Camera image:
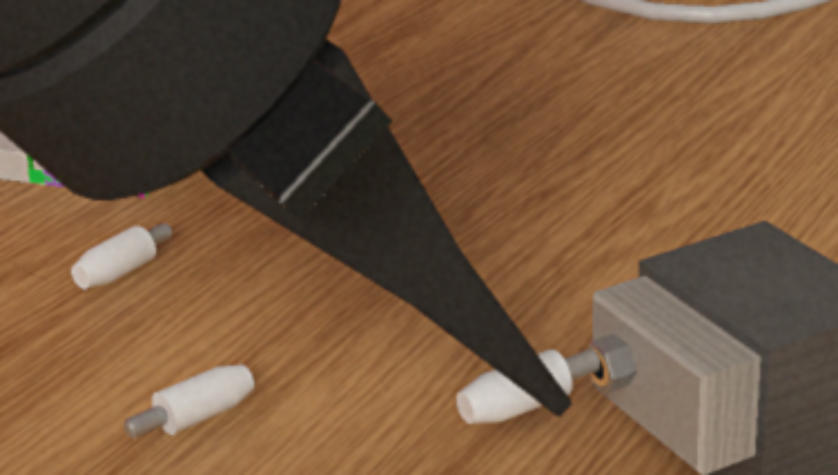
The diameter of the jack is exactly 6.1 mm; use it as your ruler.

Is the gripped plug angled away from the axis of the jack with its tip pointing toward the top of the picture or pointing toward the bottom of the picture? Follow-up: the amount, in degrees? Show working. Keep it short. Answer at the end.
Tip at [595, 359]
30 mm back along its center line: [489, 398]
If it were straight, that would be at [487, 396]
The difference has a component of 3.1 px toward the bottom of the picture
At about 4.33 px/mm, that's 3.1 / 4.33 = 0.7 mm
Its rear end leans asin(0.7 / 30) = 1° that way, so its tip points toward the top of the picture
Final answer: 1 deg up

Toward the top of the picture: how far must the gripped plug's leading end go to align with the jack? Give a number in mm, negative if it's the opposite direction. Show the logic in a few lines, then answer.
Tip at [595, 359], jack at [597, 367]
Gap along the axis ≈ 0.2 mm
Pushed straight in, it lands at [596, 358]
Its miss has a component of 8.7 px toward the top of the picture
Scale that way ≈ 4.2 px/mm
Offset = 8.7 / 4.2 = 2.1 mm
Final answer: -2.1

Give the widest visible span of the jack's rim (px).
25

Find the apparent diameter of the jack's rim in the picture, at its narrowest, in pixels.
12

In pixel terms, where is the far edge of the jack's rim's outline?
[591, 369]

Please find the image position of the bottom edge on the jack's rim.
[601, 379]

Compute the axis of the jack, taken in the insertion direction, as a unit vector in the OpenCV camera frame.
[0.87, -0.28, 0.40]

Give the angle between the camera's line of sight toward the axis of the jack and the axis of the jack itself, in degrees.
62
